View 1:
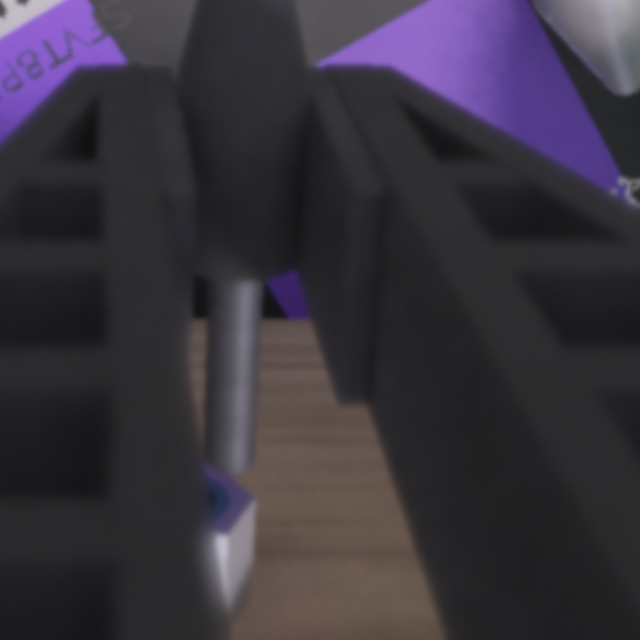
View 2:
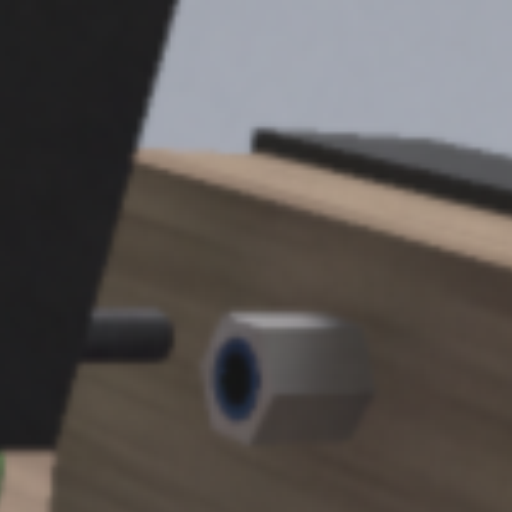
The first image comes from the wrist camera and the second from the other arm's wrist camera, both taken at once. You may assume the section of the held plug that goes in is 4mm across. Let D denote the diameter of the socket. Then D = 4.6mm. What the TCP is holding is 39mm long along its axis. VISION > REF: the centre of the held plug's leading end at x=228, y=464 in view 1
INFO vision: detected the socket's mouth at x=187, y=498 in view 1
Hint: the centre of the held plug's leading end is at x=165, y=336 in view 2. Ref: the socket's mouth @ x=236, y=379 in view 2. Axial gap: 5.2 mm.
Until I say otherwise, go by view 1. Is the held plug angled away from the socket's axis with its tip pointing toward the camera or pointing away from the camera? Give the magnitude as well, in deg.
0.0 degrees
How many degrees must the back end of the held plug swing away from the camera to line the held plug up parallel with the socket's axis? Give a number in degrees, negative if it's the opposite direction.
0.0
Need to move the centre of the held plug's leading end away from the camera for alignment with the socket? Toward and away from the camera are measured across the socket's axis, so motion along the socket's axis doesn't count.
yes
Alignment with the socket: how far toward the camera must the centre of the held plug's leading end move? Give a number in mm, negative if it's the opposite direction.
-3
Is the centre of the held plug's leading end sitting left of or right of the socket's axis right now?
right
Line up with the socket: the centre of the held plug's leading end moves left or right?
left
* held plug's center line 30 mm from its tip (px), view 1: x=242, y=98
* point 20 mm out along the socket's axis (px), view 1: x=194, y=273
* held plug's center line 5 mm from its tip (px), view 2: x=110, y=337
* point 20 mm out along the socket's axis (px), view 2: x=10, y=383
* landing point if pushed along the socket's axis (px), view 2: x=221, y=336
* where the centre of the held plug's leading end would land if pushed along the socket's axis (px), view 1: x=226, y=520
